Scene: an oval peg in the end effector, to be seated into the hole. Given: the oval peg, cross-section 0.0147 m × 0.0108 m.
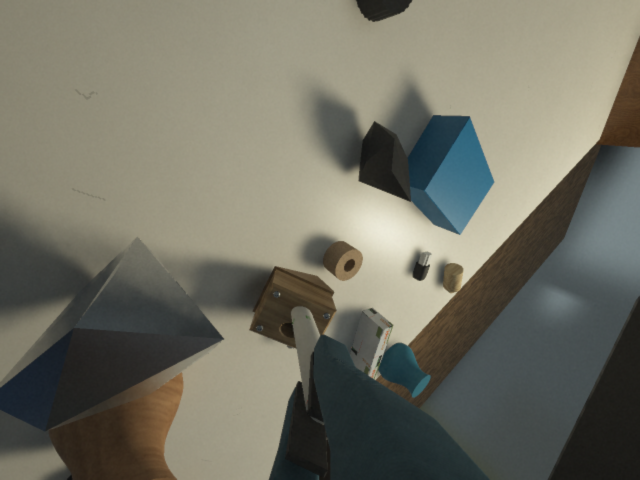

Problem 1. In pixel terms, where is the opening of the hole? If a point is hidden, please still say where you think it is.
[291, 330]
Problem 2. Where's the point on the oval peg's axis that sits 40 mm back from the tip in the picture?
[309, 343]
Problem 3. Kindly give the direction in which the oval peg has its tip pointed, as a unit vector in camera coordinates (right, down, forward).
[-0.16, -0.08, 0.98]
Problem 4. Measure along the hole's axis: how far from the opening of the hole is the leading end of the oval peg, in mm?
2.6 mm
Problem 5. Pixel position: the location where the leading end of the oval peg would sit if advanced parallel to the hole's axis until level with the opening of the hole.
[301, 312]
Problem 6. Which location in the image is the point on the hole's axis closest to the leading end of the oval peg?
[291, 332]
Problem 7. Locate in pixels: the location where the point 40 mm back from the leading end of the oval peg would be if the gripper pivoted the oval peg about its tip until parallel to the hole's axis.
[303, 353]
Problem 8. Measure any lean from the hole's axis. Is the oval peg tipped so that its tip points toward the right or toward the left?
Its tip points toward the left.
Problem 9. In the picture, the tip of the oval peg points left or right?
left
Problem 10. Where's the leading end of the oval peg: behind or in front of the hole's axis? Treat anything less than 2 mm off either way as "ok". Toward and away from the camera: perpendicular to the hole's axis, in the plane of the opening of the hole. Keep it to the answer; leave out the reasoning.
in front
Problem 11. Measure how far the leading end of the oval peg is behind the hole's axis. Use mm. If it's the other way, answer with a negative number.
-13.1
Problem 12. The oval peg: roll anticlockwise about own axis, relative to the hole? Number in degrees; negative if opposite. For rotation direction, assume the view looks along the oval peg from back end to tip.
-0.5
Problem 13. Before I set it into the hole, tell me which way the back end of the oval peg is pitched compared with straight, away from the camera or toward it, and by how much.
Toward the camera by 7.1°
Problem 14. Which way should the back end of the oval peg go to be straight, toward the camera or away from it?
Away from the camera, by 7.1°.
